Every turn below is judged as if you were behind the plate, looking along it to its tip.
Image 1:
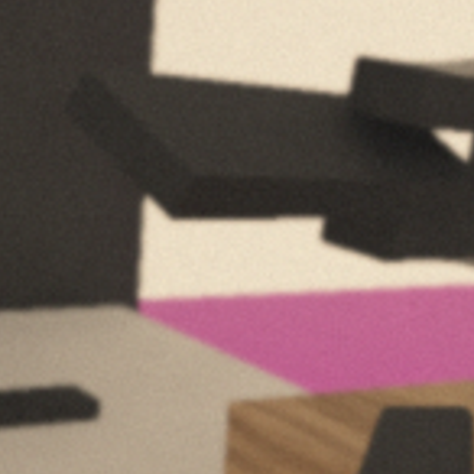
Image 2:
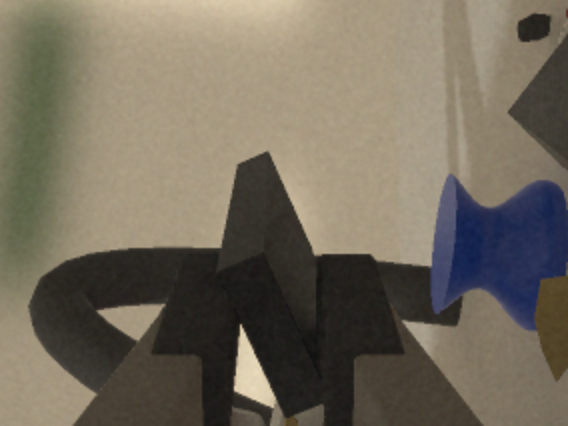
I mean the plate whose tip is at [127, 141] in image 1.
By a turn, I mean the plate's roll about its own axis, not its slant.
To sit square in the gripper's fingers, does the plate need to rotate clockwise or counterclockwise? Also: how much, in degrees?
clockwise, 24°
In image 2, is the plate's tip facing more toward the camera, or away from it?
away
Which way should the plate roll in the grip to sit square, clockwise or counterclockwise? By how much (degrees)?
clockwise, 24°
